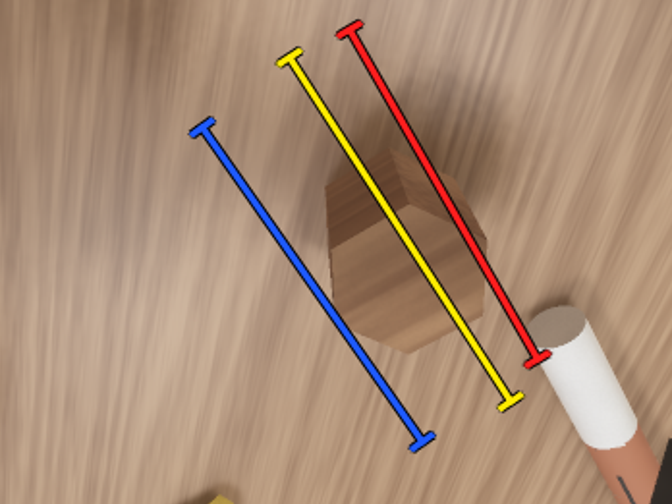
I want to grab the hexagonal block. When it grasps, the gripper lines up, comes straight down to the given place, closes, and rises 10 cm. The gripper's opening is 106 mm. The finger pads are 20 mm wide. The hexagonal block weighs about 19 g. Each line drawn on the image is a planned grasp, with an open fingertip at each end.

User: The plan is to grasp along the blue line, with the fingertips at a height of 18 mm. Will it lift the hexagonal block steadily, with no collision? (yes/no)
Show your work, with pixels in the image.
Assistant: Open fingertips: (202, 127) and (422, 441)
Way in: clear.
The fingers overlap it by 16 mm from their tips.
They only catch its edge, so the first finger pushes it aside.
Answer: no
